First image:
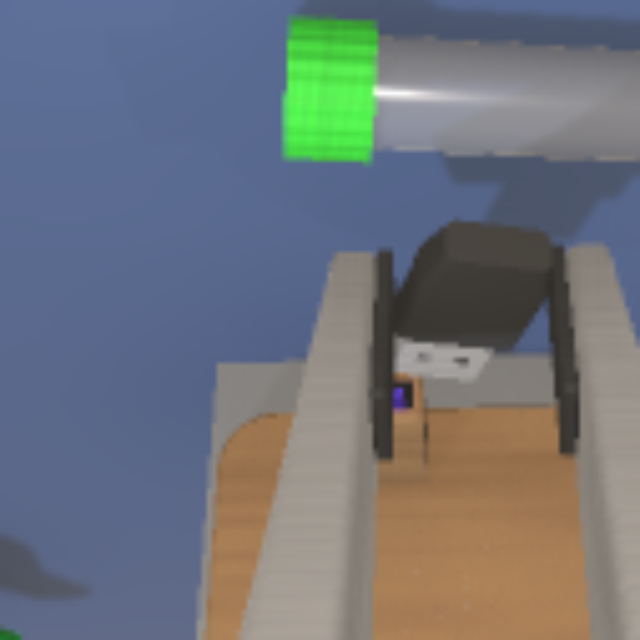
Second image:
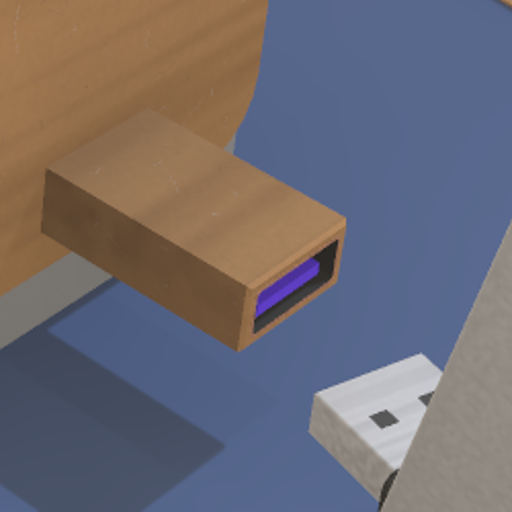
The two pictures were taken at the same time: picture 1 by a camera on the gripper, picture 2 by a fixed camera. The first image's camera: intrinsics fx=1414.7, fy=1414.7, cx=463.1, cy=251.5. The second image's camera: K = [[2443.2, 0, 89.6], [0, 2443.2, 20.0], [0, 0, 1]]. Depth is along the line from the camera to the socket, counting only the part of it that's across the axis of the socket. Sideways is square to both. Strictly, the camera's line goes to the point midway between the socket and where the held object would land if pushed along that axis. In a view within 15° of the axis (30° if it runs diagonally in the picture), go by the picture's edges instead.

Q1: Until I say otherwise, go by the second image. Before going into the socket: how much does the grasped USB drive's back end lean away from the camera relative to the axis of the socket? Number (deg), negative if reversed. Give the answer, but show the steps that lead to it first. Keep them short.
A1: If it were straight, the grasped USB drive would be seen about 68° from end-on
It's seen about 56° from end-on
Its back end leans 68 - 56 = 12° toward the camera, so its leading end points away from the camera
Answer: -12

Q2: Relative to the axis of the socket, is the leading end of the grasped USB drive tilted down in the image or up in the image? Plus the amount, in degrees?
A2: Up, 10 deg

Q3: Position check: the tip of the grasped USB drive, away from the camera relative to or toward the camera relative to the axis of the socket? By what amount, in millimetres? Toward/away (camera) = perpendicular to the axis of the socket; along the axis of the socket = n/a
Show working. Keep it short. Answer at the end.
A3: The second image: leading end at (364, 391), socket at (295, 286)
The first image: leading end at (432, 362), socket at (370, 395)
Let g be the gap along the axis, d the offset away from the second image's camera, and s the offset downward in the second image
s ≈ 5.0 mm
In the second image it looks 9.7 mm out along the axis: 0.91 g + 0.42 d = 9.7
In the first image it looks 9.2 mm across the axis (right is positive): -0.61 d + 0.79 s = 9.2
Solving: g = 14.6 mm, d = -8.6 mm
Answer: Toward, 8.6 mm

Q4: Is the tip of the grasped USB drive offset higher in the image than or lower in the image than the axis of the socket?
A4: Lower

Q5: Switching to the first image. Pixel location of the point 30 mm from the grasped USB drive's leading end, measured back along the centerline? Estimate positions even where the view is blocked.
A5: (493, 255)

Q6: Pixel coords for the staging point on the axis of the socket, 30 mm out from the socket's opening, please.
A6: (353, 296)

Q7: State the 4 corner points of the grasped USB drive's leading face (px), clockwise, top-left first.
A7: (390, 343), (474, 352), (474, 381), (390, 373)

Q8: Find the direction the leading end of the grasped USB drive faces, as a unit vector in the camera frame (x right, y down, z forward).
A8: [-0.26, 0.50, 0.83]

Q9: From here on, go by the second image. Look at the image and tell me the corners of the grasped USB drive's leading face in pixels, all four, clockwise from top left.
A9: (312, 392), (421, 350), (414, 390), (306, 431)

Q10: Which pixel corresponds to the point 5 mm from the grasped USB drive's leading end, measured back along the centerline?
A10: (399, 424)

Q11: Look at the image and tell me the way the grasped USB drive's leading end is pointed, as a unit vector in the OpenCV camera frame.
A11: [-0.53, -0.48, 0.70]

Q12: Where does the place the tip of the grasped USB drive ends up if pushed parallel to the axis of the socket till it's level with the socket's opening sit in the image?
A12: (233, 312)

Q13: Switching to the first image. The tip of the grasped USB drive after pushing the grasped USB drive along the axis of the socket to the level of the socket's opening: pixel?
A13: (436, 407)
